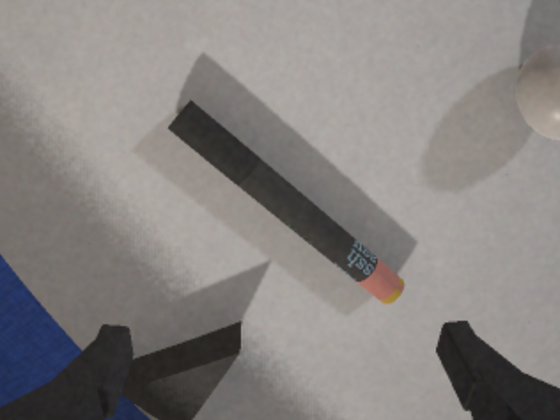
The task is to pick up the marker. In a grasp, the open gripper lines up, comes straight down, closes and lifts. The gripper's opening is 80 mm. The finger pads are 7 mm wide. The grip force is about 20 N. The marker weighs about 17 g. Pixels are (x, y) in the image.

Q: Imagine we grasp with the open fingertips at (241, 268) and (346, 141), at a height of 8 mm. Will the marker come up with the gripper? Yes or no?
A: Yes
